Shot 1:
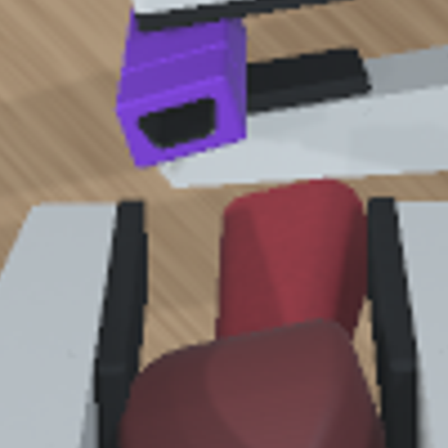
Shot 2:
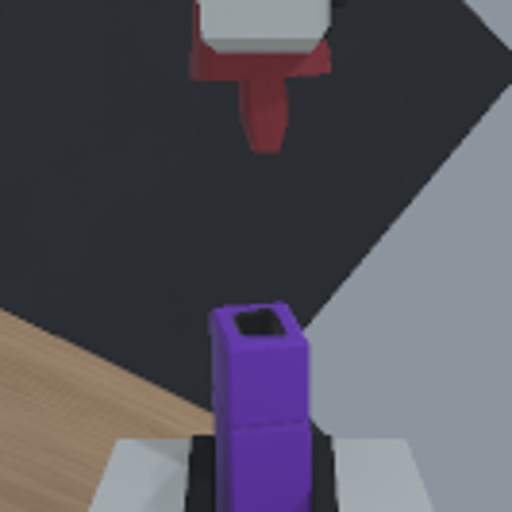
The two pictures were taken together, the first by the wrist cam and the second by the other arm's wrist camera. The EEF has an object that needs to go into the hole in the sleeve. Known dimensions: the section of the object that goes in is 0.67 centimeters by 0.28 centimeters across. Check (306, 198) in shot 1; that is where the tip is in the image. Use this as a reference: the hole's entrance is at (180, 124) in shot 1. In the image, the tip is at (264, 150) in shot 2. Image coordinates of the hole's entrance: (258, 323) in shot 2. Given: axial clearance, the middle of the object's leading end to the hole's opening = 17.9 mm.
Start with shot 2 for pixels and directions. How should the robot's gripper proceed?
Tilt the object's tail end 2° to the right and 7° toward the viewer, pivoting on its tip. Move the object 0.0008 m to the left and 0.0115 m away from the viewer. Then guide it straight in.
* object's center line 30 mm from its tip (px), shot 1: (264, 440)
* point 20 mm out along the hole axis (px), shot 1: (171, 236)
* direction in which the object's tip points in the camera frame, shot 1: [0.12, -0.34, 0.93]
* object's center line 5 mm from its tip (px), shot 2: (260, 86)
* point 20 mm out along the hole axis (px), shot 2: (253, 96)
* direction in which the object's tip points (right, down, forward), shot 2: [0.06, 1.00, 0.04]
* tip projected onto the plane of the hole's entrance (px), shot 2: (268, 370)
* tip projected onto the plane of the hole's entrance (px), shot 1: (301, 101)
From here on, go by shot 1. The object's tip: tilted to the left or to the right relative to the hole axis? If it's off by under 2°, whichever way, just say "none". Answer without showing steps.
right
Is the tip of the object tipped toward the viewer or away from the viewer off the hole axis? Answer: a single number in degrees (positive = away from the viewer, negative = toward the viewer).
-3
